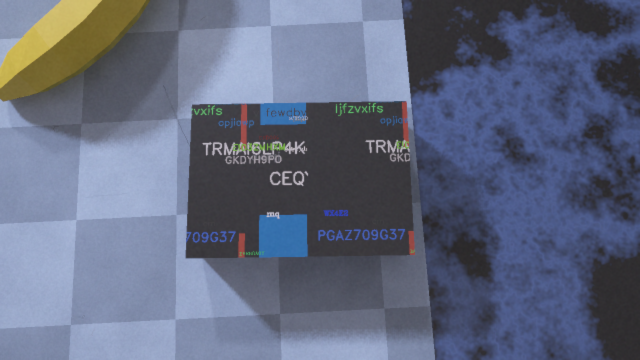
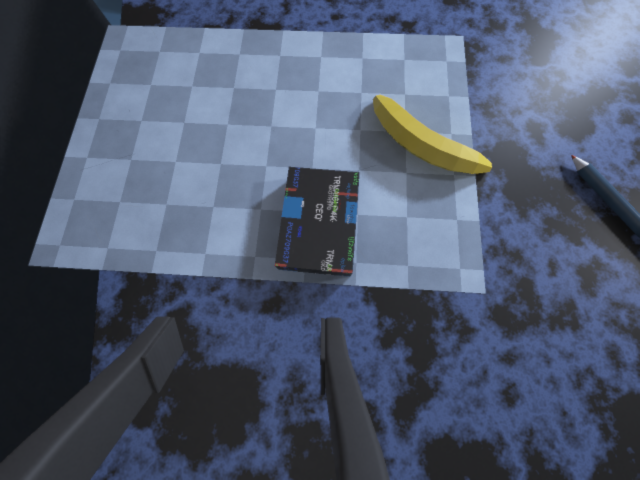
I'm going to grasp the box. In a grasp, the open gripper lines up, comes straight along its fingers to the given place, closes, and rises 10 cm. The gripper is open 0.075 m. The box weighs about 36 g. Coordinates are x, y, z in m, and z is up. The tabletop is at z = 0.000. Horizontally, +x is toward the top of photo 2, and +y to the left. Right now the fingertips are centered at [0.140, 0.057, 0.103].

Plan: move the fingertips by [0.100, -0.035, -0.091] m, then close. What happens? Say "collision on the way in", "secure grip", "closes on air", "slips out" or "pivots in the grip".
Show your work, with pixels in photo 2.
Open fingertips: [279, 214] and [360, 214]
Their height above the table: 0.012 m
Way in: clear.
The fingers overlap it by 0.023 m from their tips.
Width at the pads: 0.069 m
Once gripped, the pads press on it about 5° from head-on.
Weight: about 36 g
Center of mass: [319, 221]
The pads can hold that.
Answer: secure grip

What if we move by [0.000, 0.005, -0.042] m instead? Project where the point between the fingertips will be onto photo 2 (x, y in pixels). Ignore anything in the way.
[258, 330]

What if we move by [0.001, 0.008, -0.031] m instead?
[250, 329]
